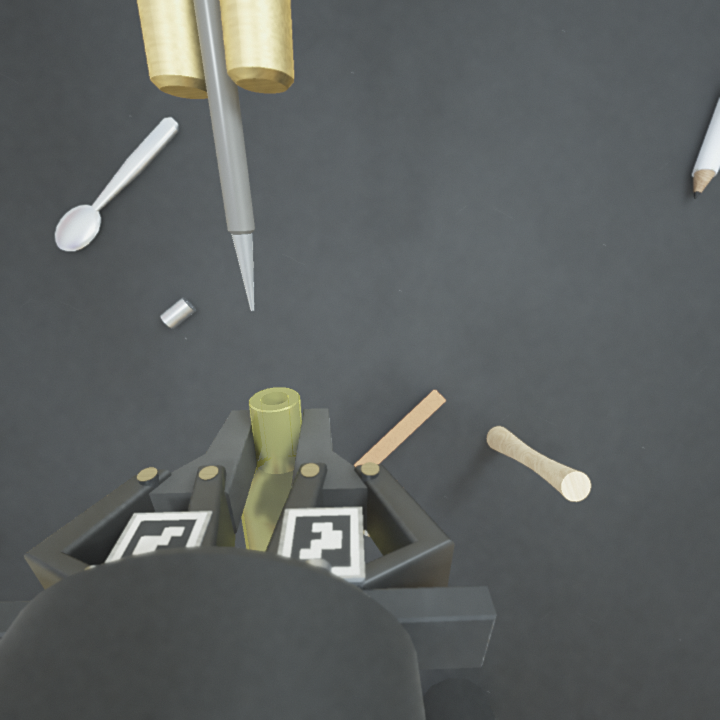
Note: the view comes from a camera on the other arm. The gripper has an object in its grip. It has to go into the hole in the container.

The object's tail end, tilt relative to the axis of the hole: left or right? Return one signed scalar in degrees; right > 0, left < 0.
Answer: -1.0
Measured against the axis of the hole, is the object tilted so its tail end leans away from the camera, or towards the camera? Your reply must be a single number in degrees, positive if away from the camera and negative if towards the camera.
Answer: -0.7
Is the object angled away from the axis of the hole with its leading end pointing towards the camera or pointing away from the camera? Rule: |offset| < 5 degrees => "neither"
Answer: neither
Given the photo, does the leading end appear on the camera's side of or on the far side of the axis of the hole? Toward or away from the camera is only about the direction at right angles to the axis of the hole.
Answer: Far side
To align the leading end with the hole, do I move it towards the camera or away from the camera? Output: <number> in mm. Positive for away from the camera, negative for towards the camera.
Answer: -6
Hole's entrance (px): (274, 398)
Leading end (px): (252, 310)
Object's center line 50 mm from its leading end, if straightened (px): (228, 107)
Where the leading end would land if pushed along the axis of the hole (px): (261, 390)
